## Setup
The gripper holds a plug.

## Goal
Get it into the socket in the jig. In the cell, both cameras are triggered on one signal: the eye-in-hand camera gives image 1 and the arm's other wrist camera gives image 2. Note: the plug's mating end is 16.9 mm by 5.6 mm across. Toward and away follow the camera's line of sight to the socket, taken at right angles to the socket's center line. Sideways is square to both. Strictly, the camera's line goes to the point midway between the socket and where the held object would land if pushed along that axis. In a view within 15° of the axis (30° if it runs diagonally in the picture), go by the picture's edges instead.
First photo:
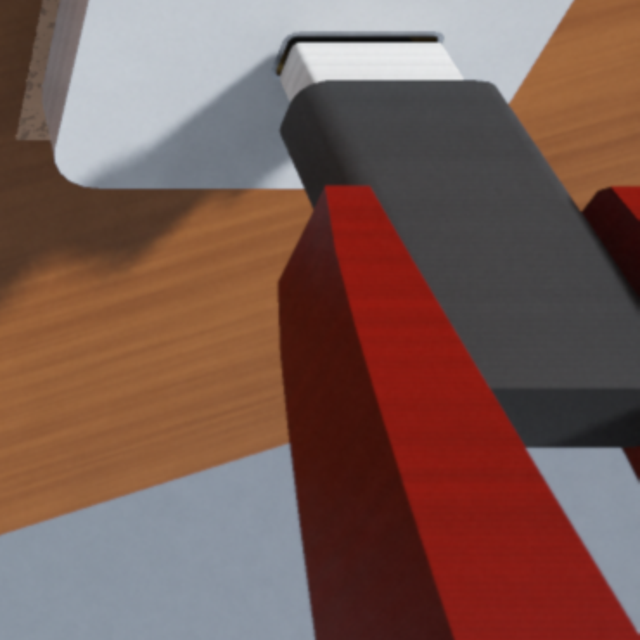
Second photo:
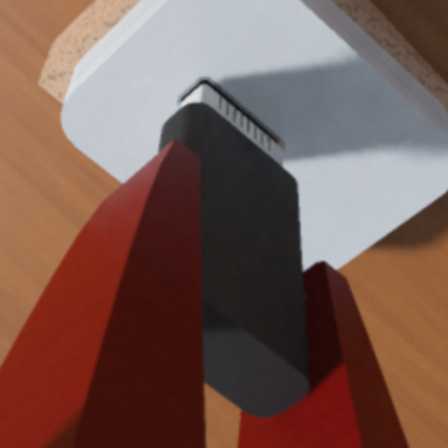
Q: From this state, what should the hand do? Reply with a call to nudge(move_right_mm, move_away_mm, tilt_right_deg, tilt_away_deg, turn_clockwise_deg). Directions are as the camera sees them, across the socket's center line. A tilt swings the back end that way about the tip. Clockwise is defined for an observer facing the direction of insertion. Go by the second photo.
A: nudge(0.0, 0.0, 0, 0, 0)

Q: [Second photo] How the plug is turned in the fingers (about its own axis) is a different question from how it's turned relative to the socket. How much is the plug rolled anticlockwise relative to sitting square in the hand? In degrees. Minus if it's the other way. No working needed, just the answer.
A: 0.0
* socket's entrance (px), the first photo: x=355, y=56
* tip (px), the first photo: x=358, y=61
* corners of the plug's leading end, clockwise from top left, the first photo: x=293, y=41, x=443, y=41, x=422, y=80, x=277, y=80
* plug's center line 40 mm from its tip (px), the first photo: x=513, y=341
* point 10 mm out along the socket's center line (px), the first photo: x=387, y=113
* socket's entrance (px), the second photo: x=232, y=123
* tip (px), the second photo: x=231, y=127
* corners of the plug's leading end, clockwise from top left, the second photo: x=178, y=104, x=204, y=81, x=284, y=149, x=258, y=170
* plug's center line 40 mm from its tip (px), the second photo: x=224, y=305
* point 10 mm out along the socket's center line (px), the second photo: x=230, y=160
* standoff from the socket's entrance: 0.001 m
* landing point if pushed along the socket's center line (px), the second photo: x=232, y=123
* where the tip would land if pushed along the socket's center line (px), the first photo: x=355, y=56
